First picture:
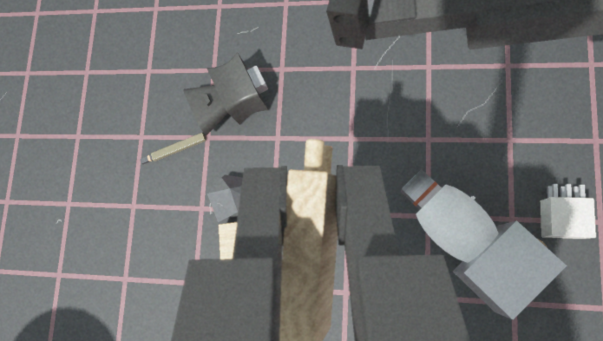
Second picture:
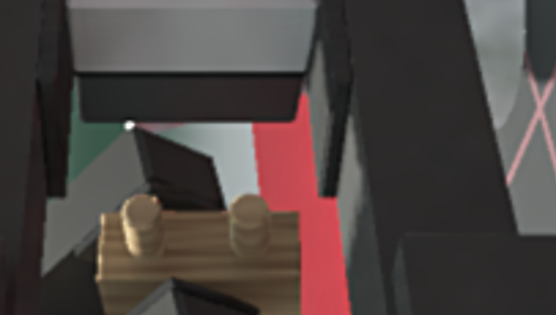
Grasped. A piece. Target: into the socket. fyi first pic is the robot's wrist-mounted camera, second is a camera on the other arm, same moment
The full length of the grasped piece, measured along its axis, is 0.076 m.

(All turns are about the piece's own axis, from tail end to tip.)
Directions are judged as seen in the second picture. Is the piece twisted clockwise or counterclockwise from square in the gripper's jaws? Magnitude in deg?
Clockwise, 14°
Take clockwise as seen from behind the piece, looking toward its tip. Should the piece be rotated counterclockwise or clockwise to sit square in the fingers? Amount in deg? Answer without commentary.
Clockwise, 14°
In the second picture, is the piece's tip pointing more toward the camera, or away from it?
Toward
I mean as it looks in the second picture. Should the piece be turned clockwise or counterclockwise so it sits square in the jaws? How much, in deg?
Counterclockwise, 14°
